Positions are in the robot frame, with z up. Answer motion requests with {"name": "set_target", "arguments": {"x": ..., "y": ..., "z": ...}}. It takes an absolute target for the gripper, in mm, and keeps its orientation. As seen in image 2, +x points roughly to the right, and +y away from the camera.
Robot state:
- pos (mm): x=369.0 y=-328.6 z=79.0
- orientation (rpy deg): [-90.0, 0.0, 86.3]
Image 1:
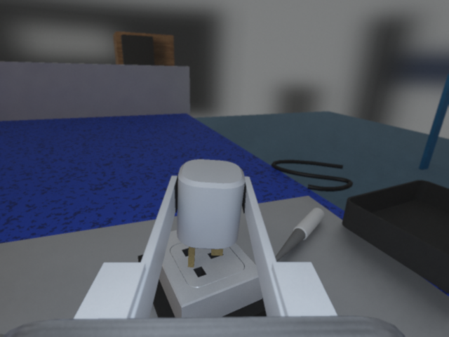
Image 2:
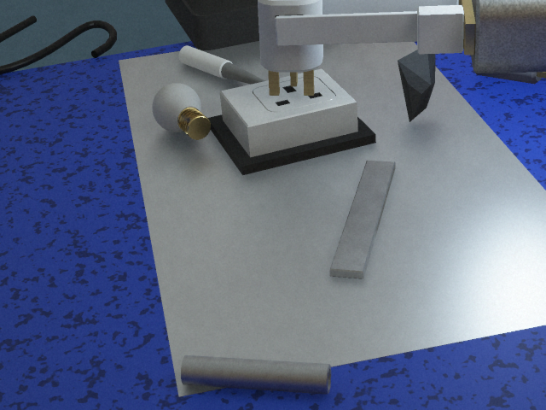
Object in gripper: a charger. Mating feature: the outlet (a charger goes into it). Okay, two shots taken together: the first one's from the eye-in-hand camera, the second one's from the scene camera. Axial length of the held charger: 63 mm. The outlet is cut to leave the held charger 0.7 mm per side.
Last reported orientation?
[-90.0, 0.0, 86.3]
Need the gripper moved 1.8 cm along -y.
{"name": "set_target", "arguments": {"x": 369.0, "y": -346.6, "z": 79.0}}
